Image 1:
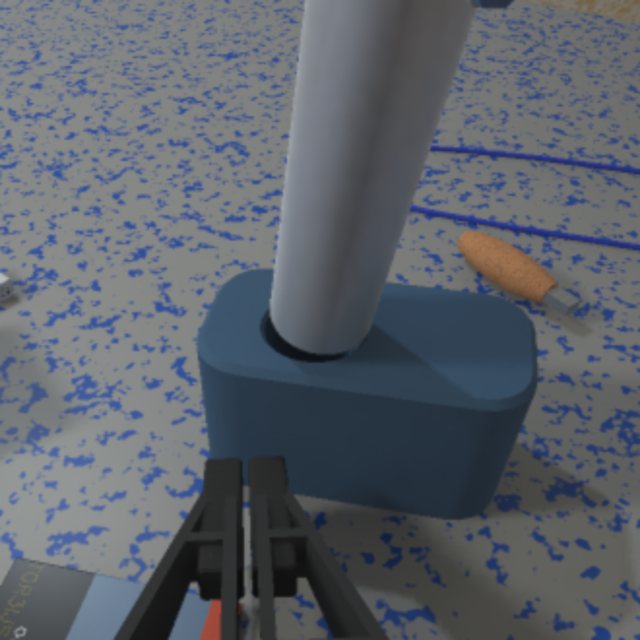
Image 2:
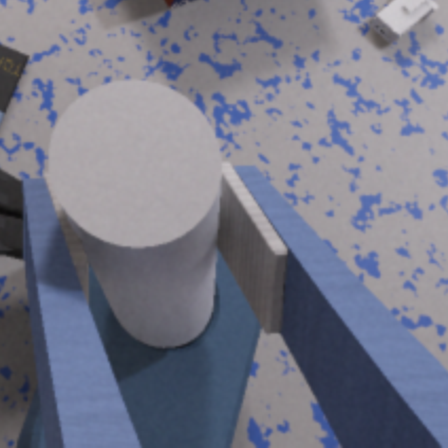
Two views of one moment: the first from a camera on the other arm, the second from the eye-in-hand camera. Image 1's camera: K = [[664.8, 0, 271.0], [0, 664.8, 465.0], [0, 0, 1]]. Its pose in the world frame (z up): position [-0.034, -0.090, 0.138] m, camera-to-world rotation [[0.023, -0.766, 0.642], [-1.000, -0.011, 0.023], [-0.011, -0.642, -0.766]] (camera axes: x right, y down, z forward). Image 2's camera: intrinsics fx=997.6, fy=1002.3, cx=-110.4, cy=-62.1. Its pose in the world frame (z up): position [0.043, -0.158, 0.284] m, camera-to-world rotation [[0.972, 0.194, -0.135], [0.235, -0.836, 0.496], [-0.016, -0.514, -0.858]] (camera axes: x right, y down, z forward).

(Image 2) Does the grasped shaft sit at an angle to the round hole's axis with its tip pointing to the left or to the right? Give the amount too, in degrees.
14° right
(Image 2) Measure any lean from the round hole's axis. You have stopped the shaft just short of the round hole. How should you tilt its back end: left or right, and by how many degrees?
Right, 14°
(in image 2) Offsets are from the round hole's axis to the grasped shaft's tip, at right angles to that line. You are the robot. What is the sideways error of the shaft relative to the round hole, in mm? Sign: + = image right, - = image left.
-2.4 mm
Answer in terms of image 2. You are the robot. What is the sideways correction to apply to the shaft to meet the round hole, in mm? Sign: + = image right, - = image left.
+2.4 mm
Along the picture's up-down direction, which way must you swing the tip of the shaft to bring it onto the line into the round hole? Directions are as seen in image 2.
Downward
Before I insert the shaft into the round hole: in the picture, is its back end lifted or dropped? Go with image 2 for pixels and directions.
Dropped
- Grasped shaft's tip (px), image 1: (321, 312)
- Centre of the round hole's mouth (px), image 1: (314, 326)
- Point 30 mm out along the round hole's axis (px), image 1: (320, 204)
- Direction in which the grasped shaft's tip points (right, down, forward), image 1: [-0.08, 0.44, 0.89]
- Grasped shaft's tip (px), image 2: (160, 293)
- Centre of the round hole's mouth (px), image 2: (165, 295)
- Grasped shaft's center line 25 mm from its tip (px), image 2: (156, 273)
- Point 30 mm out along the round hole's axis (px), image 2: (197, 264)
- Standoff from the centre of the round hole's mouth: 5.7 mm
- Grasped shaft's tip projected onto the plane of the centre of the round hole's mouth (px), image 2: (155, 298)
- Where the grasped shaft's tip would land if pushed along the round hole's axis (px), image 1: (320, 332)
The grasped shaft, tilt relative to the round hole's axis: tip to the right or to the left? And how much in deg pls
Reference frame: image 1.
6° left
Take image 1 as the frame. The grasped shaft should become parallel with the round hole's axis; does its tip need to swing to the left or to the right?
Right
